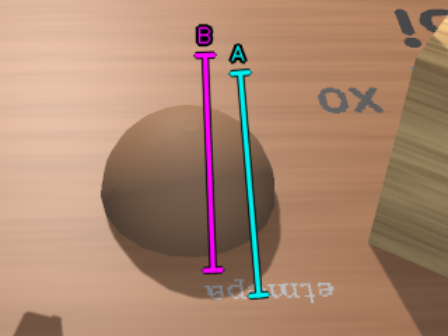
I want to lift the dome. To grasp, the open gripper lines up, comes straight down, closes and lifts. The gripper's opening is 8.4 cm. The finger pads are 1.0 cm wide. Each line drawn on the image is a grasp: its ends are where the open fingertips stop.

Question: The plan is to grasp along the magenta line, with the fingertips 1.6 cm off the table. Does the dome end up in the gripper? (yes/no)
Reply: no
